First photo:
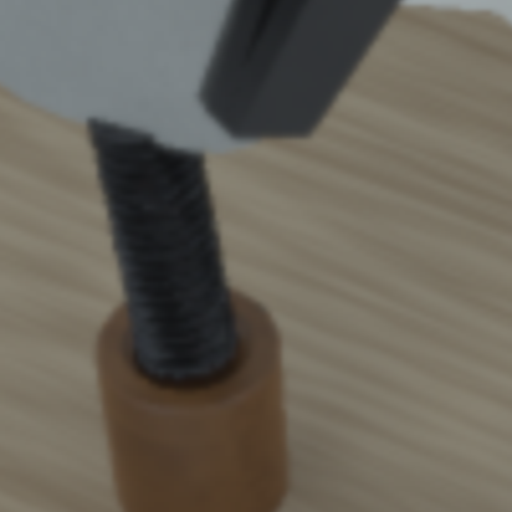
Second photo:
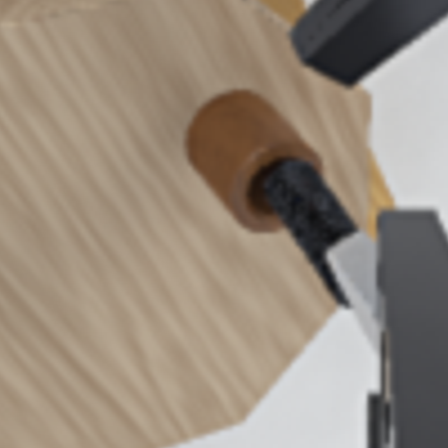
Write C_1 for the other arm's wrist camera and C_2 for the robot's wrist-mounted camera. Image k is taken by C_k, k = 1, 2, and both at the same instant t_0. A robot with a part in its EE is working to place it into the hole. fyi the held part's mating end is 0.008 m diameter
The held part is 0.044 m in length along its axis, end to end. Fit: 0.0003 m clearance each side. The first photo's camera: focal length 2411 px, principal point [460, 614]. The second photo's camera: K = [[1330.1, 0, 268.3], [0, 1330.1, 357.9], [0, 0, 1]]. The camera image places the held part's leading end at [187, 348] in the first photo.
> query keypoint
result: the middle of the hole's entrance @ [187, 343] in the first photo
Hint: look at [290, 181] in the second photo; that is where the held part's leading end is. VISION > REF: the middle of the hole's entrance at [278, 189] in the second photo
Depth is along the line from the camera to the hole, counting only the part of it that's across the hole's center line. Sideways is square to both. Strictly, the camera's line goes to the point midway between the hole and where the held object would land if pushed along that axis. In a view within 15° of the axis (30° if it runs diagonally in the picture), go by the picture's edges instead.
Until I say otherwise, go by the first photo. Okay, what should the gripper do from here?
Swing the part's rear end 4° to the right and 8° toward the viewer, pivoting on its tip. Move the part 2.1 mm away from the viewer. Then guide it straight in.
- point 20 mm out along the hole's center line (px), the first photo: [165, 145]
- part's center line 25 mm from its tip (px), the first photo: [131, 63]
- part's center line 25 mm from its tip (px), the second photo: [375, 306]
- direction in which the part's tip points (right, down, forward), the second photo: [-0.41, -0.69, 0.59]
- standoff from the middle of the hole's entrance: 1.6 mm
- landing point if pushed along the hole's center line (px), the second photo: [285, 176]
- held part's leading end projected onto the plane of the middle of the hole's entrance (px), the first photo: [189, 362]
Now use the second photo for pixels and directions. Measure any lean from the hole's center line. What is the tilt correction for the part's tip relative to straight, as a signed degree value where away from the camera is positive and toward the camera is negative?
+7°
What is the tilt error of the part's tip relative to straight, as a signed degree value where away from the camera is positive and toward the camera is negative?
-7°
